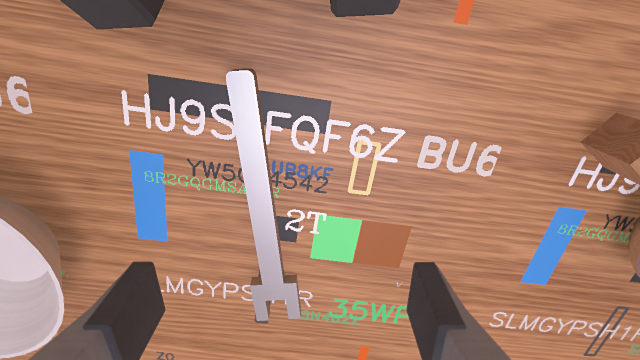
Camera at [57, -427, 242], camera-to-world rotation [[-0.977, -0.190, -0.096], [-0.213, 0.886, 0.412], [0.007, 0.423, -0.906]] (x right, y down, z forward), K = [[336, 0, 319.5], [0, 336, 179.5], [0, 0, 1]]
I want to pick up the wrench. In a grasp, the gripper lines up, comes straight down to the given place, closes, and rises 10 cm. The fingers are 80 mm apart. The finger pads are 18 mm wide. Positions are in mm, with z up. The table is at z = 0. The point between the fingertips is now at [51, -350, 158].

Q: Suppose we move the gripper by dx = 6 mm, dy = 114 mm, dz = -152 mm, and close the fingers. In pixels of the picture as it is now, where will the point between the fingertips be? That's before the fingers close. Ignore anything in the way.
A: [271, 260]

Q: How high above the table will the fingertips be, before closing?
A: 6 mm

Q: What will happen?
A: It's held firmly, and lifts cleanly.

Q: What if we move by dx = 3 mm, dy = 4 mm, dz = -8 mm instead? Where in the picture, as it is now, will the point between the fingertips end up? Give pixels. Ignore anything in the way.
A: [276, 278]

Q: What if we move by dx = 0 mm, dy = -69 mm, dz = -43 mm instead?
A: [329, 52]
